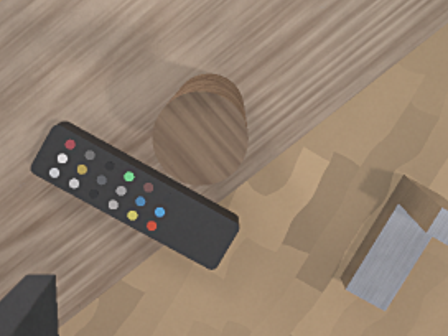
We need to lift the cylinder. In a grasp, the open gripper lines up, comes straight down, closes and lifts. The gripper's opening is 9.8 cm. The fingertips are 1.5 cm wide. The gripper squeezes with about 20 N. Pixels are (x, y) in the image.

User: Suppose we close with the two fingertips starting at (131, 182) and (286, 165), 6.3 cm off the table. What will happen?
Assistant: It slips out as the fingers close.
